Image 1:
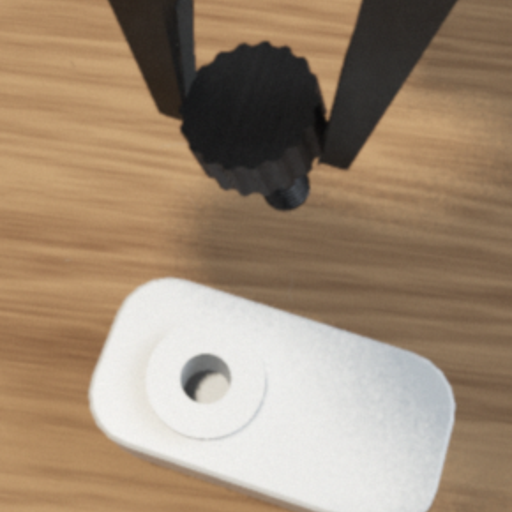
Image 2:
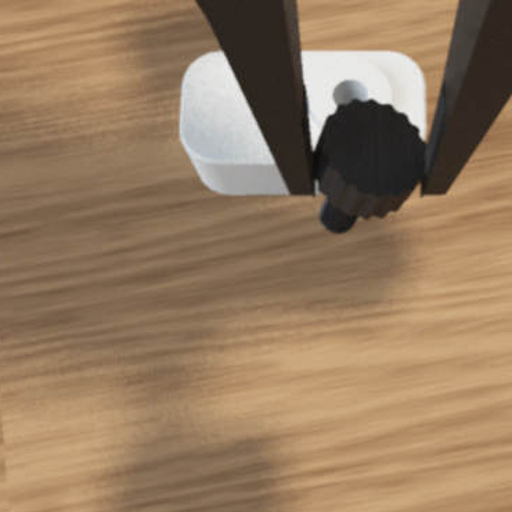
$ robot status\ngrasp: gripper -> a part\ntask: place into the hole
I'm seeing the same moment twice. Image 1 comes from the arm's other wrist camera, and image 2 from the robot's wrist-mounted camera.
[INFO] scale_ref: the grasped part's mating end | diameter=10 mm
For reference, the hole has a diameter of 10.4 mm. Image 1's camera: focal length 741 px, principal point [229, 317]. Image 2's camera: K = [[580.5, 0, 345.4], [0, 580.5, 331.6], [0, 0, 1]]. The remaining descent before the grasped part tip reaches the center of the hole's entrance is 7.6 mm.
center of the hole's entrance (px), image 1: [205, 378]
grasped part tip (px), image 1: [287, 190]
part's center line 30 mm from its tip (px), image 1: [251, 112]
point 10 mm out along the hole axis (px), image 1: [204, 367]
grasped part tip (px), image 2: [336, 217]
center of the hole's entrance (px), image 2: [350, 95]
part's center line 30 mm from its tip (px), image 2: [372, 153]
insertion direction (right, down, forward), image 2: [0.00, 0.20, 0.98]
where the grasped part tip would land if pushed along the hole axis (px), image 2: [336, 228]
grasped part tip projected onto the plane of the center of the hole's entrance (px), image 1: [284, 206]

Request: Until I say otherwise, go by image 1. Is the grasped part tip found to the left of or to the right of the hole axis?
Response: right

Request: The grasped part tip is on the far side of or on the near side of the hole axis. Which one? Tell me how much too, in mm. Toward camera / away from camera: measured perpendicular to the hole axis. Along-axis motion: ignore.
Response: far side, 39 mm

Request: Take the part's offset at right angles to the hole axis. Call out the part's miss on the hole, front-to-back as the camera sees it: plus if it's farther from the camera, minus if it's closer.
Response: +39 mm

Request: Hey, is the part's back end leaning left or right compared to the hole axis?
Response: left

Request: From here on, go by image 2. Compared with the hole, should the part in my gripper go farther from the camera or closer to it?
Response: It should go farther from the camera.

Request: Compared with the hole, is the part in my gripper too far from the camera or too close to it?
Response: It's too close to the camera.
